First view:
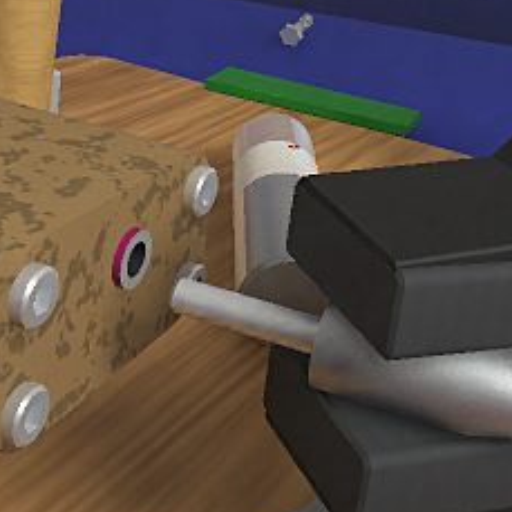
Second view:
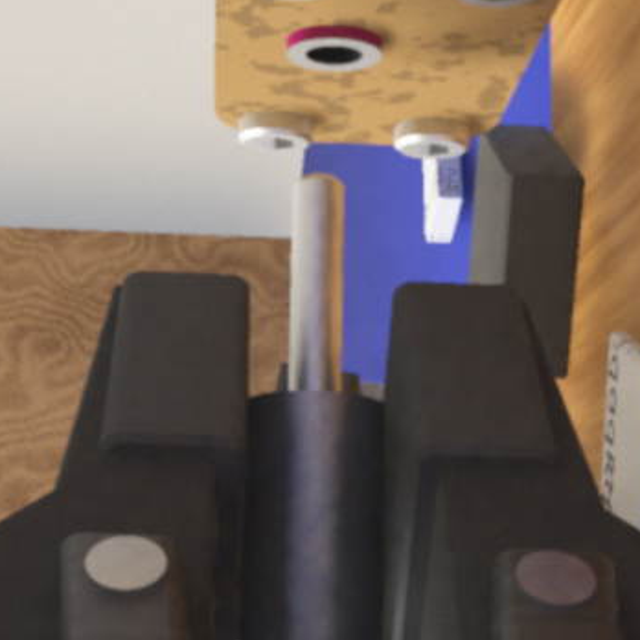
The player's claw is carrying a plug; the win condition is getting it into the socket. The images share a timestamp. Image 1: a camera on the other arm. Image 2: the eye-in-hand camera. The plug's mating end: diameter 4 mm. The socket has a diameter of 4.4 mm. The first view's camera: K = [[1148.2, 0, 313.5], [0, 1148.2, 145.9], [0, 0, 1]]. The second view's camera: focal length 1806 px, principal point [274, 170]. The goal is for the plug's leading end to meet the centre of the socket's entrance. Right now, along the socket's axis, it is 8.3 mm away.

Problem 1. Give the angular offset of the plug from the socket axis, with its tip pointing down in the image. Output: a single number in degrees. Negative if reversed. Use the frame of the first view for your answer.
1

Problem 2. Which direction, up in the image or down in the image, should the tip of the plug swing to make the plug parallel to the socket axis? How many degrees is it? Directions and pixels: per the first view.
Up, 1°

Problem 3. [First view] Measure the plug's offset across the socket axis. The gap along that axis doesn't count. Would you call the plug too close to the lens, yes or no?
Yes

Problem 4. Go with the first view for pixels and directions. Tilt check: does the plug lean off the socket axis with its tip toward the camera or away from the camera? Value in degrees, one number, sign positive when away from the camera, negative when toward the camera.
-2

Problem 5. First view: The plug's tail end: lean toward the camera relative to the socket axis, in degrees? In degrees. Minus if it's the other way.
-2
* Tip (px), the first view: [174, 293]
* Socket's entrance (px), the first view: [136, 259]
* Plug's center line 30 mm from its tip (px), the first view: [434, 371]
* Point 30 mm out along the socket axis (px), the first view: [374, 334]
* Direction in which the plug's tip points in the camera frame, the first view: [-0.93, -0.23, 0.27]
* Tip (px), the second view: [319, 178]
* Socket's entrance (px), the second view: [334, 54]
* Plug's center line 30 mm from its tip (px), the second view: [310, 565]
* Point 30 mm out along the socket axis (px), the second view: [325, 444]
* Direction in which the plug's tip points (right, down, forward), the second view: [0.03, -0.95, 0.31]
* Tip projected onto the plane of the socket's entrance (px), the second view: [321, 79]
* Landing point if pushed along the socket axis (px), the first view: [110, 273]

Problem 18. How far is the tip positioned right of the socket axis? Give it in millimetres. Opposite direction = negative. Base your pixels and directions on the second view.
-0.9

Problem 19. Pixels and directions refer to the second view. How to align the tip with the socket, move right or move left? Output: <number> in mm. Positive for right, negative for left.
0.9
